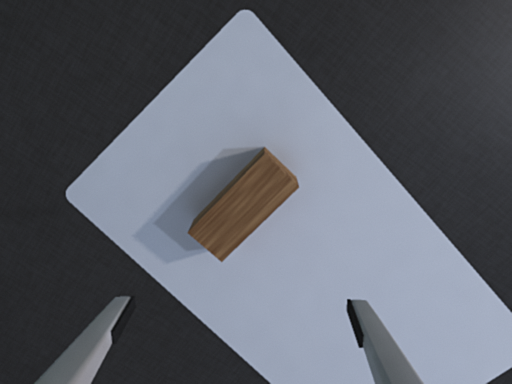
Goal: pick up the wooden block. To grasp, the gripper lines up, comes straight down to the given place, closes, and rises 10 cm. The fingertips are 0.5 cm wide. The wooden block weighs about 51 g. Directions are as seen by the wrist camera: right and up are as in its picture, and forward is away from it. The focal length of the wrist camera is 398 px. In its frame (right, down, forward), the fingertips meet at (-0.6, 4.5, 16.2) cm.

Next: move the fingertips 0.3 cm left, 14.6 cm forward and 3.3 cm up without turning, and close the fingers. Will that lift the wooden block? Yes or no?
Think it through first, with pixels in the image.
Open fingertips: (188, 207) and (299, 208)
Their height above the table: 1.6 cm
Way in: clear.
The fingers overlap it by 1.4 cm from their tips.
Width at the pads: 5.1 cm
Once gripped, the pads press on it about 25° from head-on.
Weight: about 51 g
Center of mass: (243, 204), 0.3 cm horizontally from the middle of where it's gripped
The pads can hold that.
Answer: Yes

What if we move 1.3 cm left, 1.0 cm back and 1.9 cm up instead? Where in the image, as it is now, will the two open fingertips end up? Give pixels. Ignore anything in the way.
(95, 258) and (319, 260)

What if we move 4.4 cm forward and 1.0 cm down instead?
(162, 296) and (327, 298)
